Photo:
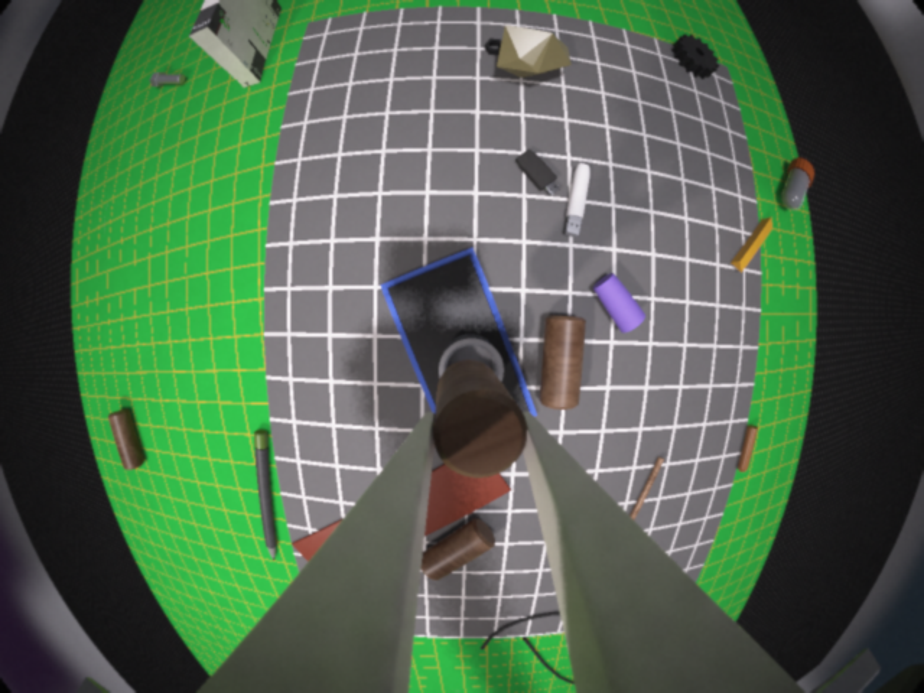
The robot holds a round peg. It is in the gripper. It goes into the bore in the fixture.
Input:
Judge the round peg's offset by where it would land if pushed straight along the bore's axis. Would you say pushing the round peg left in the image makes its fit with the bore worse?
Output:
Yes
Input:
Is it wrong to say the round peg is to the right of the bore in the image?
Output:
Yes
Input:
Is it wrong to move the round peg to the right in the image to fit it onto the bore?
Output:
No
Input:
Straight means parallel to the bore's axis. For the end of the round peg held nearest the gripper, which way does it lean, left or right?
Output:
right
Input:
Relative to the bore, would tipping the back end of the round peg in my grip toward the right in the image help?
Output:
No
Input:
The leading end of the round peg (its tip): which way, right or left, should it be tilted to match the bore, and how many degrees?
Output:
Right, 2.6°
